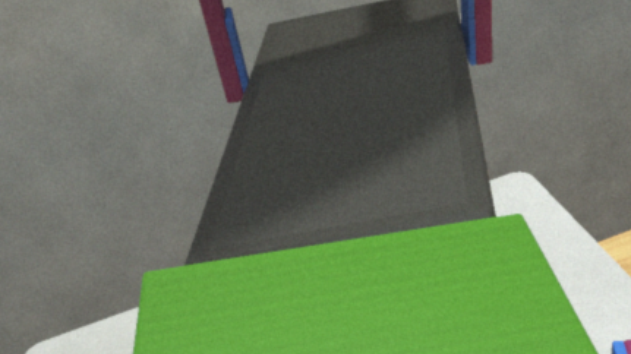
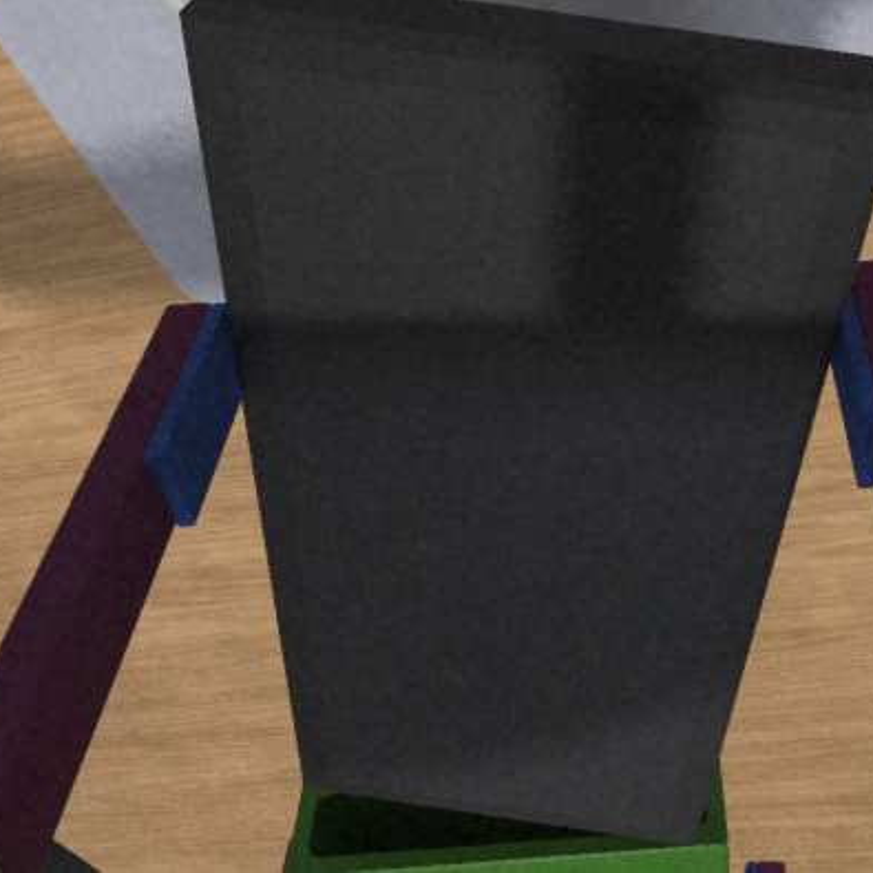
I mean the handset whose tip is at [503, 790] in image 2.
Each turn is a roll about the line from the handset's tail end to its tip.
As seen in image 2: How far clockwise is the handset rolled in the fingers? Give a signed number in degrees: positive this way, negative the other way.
7
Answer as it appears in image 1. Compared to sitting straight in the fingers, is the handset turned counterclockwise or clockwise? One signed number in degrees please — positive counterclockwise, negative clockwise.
7
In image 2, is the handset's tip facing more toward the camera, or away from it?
Away
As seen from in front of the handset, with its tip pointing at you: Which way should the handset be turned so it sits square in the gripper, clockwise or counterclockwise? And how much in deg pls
7° clockwise
